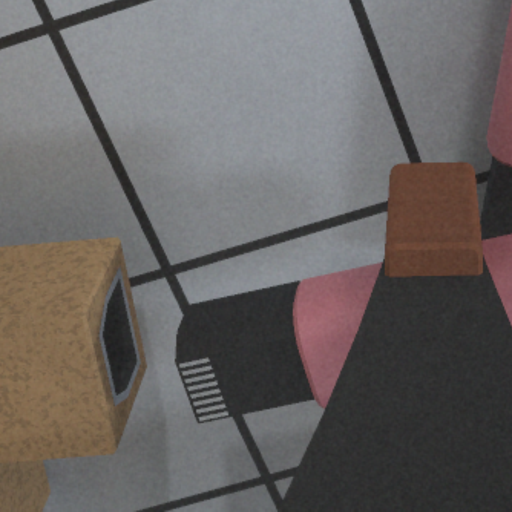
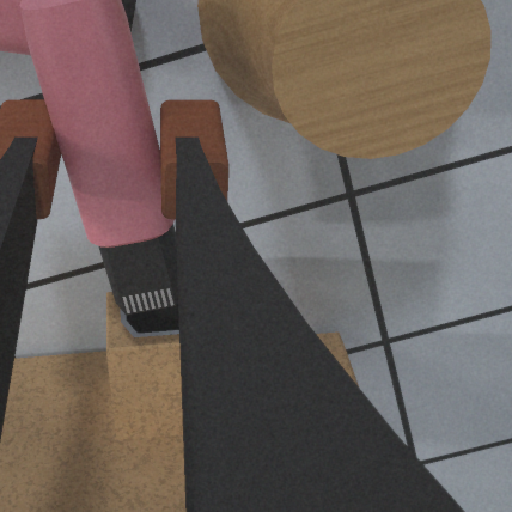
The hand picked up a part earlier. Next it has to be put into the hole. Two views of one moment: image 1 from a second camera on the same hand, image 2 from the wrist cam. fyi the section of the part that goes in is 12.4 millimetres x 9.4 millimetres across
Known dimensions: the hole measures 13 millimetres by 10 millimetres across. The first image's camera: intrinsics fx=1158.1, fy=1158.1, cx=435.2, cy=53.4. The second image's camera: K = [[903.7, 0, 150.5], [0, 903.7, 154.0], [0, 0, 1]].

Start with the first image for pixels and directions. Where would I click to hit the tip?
(193, 369)
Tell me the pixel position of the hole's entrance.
(118, 342)
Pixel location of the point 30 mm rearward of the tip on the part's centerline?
(437, 318)
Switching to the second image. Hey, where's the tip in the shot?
(151, 294)
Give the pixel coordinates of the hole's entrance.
(161, 314)
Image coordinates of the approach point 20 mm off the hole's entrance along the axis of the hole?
(153, 223)
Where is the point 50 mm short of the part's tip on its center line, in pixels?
(76, 24)
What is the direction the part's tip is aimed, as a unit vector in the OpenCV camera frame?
[0.22, 0.86, 0.46]
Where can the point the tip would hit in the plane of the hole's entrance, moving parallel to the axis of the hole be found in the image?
(155, 347)
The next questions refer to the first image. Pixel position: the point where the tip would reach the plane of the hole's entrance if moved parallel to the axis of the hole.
(97, 377)
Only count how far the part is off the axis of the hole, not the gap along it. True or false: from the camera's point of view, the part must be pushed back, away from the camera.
True
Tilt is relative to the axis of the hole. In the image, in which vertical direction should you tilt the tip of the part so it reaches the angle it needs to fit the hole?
Up
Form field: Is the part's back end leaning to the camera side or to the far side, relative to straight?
The back end leans 5° to the camera side.
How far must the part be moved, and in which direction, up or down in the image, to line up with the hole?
4.0 mm up
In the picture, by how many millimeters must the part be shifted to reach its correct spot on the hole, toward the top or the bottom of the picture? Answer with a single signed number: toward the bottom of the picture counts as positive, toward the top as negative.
-4.0 mm
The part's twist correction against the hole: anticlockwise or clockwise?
The twist correction is anticlockwise.
